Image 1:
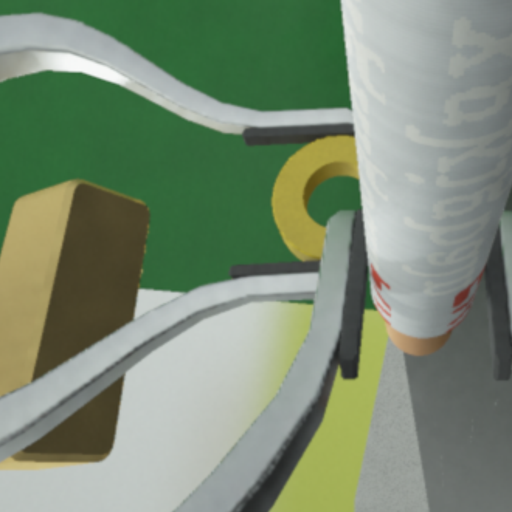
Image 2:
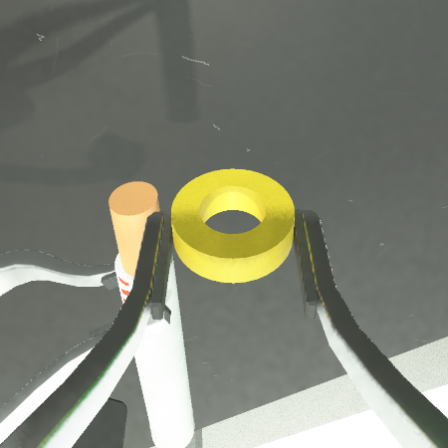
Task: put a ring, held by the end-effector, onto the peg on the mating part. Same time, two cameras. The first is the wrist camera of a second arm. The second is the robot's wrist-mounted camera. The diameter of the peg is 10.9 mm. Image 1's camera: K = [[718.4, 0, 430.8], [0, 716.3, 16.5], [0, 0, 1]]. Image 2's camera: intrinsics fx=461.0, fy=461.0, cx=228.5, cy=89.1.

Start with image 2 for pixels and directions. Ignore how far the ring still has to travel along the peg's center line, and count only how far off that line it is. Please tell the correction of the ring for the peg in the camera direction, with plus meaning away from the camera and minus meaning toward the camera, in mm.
+16.8 mm
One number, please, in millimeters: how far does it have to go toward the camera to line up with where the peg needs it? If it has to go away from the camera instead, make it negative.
-16.8 mm
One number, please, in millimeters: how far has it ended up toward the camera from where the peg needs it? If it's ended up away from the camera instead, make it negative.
+16.8 mm
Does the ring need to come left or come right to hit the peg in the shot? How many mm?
Left, 19.9 mm
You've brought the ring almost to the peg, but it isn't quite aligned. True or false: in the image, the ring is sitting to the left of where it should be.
False
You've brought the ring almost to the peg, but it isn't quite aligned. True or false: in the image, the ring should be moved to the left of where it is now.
True
